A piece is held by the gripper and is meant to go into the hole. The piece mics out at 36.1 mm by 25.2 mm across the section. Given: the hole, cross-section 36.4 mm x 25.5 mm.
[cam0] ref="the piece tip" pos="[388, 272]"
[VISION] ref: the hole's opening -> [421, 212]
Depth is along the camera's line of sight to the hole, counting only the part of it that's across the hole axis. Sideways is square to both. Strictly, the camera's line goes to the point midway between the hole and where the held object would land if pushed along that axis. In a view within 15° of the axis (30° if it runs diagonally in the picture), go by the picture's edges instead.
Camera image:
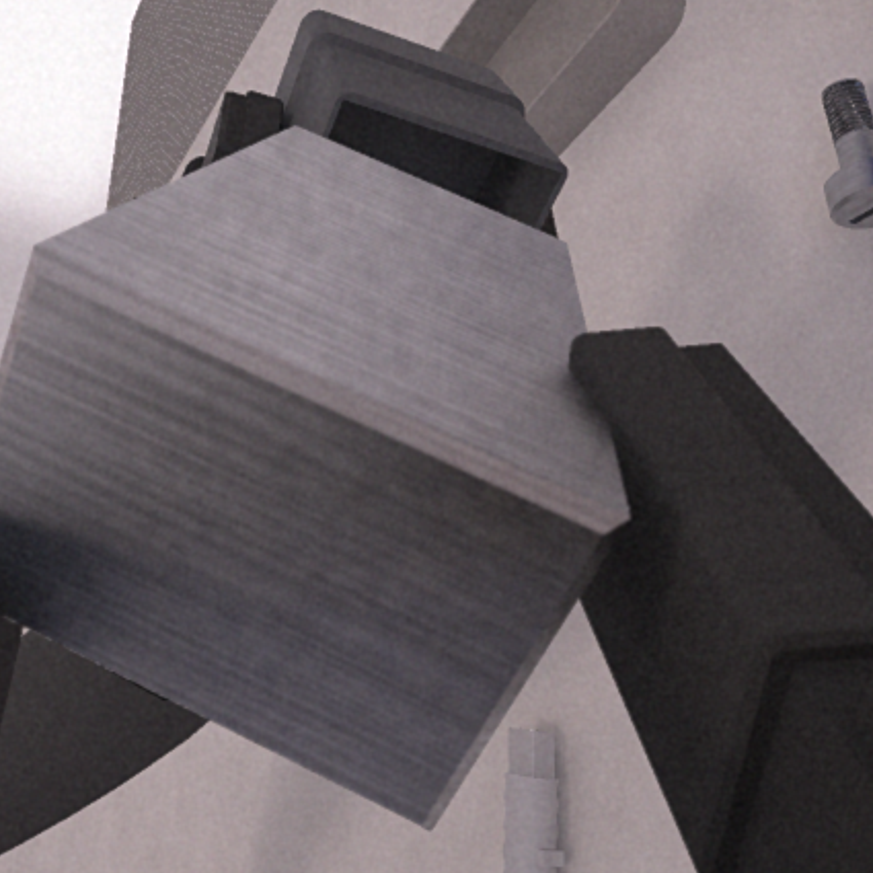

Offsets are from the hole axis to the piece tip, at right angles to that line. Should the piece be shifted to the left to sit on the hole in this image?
No
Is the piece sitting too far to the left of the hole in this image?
Yes
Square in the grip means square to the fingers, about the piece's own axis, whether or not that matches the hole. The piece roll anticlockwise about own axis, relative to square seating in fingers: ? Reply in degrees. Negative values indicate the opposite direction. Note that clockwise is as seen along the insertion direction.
-26
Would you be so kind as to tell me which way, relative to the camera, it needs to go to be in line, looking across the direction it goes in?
Away from the camera
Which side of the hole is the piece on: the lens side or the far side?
the lens side
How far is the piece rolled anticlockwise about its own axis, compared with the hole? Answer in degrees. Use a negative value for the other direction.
-1
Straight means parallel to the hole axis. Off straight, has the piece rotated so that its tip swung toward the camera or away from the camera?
Away from the camera
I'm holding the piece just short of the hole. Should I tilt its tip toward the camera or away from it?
Toward the camera.
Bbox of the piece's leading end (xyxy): [239, 136, 554, 402]
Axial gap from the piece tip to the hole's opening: 29.4 mm
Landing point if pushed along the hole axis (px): [361, 188]
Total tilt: 20 deg
